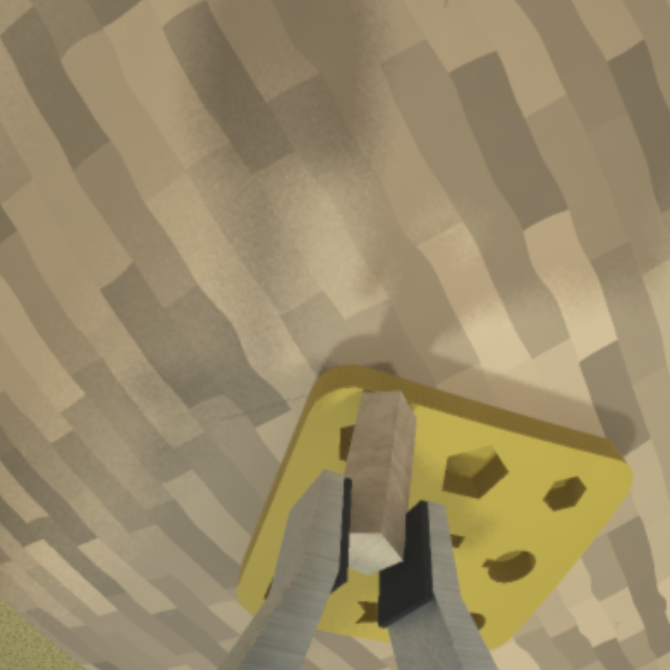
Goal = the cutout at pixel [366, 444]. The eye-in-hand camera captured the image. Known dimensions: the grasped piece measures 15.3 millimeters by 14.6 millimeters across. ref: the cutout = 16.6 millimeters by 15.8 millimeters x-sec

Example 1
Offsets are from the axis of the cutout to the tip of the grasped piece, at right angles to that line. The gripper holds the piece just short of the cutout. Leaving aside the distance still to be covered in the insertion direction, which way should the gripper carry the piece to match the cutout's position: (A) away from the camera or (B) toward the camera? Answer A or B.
A

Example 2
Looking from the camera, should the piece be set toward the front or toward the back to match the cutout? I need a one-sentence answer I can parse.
It should be set toward the back.

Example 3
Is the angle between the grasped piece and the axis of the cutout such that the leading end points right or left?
right

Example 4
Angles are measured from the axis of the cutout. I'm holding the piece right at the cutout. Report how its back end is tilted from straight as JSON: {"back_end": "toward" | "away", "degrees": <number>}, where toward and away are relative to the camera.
{"back_end": "away", "degrees": 7}

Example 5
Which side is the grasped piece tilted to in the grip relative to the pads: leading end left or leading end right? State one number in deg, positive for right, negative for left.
9

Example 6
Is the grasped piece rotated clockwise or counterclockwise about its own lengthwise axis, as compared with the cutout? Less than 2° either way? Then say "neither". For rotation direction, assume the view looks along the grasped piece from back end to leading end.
clockwise

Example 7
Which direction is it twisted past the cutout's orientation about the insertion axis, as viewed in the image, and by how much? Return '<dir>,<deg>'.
clockwise,6

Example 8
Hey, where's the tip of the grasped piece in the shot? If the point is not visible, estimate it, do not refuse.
(385, 412)

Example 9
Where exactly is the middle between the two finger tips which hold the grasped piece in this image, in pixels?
(366, 509)

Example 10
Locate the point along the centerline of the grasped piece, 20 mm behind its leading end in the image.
(375, 470)

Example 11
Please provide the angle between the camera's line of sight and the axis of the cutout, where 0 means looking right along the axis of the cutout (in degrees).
36

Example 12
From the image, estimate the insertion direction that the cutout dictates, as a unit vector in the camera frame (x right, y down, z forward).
[-0.05, -0.31, 0.95]

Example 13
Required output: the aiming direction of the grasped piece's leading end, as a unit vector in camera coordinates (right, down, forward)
[0.13, -0.44, 0.89]

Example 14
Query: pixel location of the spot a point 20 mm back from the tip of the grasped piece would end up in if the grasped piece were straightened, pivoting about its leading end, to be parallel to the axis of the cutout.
(392, 460)

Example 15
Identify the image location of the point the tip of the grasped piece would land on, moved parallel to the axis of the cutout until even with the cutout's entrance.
(384, 408)

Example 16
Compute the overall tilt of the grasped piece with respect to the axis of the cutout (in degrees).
13
